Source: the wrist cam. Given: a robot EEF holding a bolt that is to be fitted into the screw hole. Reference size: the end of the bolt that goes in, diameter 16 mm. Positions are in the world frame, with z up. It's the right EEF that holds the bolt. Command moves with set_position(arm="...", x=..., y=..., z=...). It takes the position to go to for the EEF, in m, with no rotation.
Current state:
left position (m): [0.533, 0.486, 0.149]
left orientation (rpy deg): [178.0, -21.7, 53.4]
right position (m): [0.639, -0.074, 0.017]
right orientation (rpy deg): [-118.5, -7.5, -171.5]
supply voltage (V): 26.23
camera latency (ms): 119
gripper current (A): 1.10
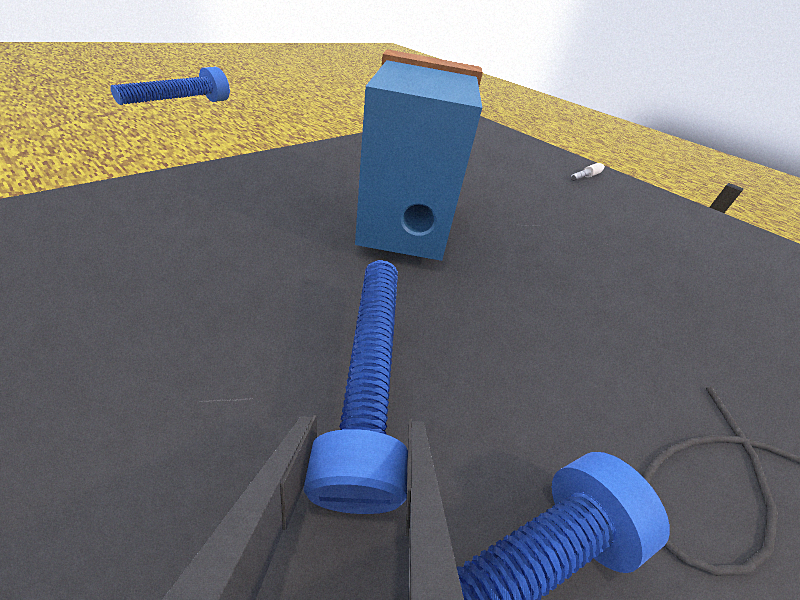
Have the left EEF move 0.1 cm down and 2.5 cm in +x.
set_position(arm="left", x=0.558, y=0.486, z=0.148)
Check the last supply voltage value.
26.23 V
